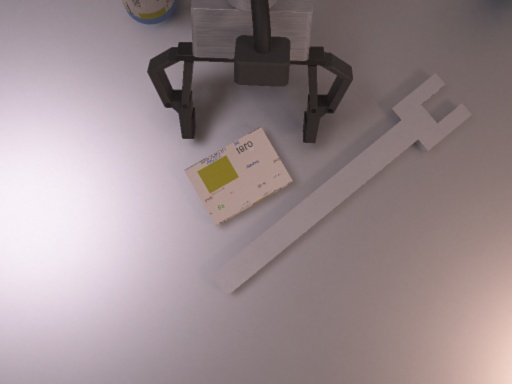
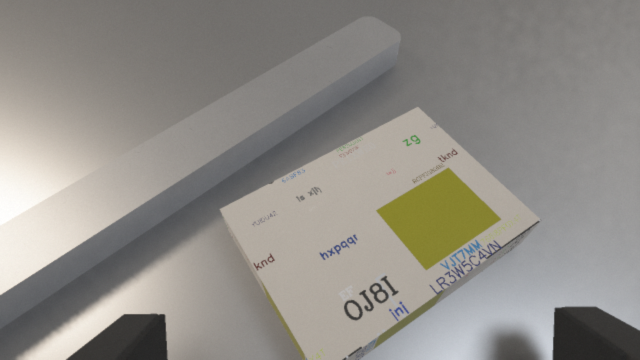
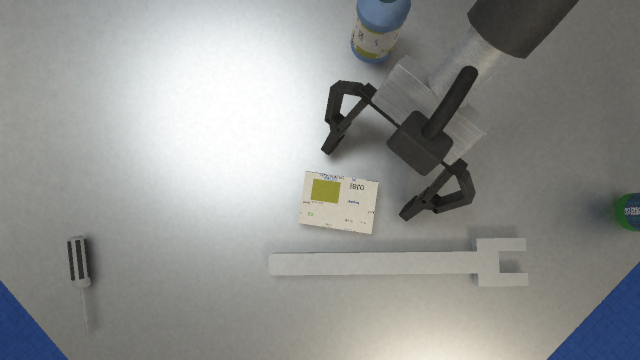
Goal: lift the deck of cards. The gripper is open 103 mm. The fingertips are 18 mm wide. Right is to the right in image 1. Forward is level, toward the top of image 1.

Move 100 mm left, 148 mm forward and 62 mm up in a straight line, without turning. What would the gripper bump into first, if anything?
The bottle
